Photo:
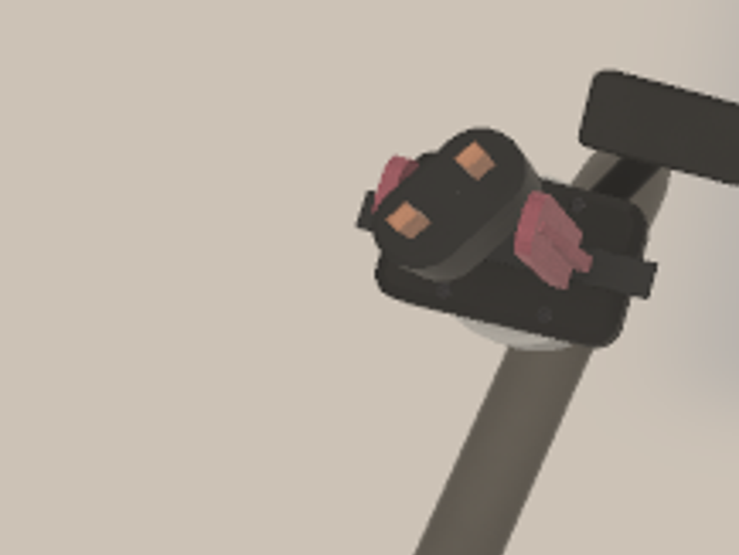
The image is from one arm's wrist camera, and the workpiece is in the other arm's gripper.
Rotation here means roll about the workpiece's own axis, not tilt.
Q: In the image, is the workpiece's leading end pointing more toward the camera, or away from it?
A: Toward
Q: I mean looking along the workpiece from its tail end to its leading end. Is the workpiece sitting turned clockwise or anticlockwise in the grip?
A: Anticlockwise
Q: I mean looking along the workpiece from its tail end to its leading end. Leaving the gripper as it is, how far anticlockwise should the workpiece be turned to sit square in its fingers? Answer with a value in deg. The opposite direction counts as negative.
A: -29.8
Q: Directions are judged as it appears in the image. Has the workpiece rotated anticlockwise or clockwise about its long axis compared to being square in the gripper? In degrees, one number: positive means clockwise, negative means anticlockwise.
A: 29.8
